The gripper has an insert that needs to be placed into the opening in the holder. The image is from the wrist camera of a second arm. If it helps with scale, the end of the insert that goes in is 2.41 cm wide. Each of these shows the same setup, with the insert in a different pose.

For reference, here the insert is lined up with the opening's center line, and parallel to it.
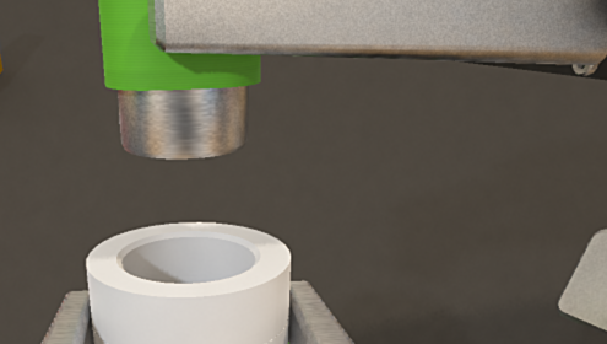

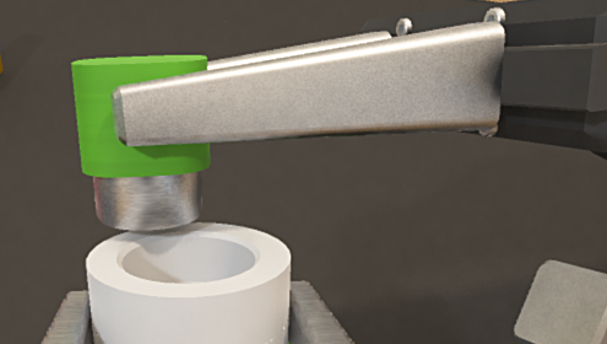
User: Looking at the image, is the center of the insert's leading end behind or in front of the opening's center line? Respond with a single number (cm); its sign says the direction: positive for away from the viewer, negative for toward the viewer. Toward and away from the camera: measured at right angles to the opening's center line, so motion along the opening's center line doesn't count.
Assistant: 1.88
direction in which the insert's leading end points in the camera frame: [0.03, 0.93, 0.38]

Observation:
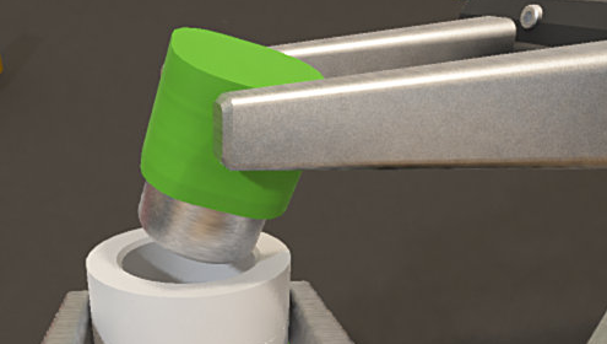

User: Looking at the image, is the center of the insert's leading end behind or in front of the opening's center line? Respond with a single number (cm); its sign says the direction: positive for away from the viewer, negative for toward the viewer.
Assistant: -0.28
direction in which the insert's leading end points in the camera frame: [-0.28, 0.78, 0.56]

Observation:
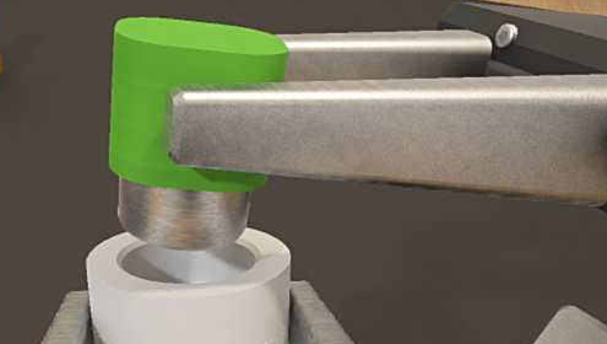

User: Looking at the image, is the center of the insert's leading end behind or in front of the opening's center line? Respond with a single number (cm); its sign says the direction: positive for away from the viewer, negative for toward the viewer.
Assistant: -0.76
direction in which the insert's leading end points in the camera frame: [-0.11, 0.86, 0.50]
